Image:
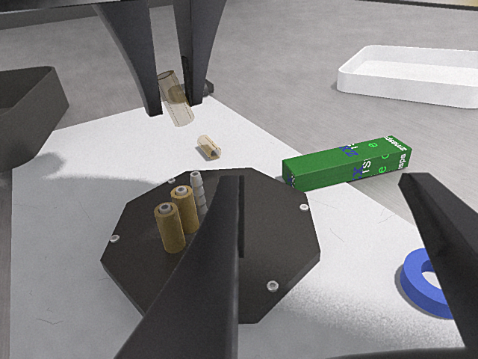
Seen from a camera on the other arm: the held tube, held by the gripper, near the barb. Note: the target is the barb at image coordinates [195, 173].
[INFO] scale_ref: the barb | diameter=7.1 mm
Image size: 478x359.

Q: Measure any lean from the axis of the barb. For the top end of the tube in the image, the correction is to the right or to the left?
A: right
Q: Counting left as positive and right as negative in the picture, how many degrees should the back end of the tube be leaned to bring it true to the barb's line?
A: -14.0°
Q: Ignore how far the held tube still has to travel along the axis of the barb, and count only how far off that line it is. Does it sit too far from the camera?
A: Yes.
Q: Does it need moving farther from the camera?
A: No.
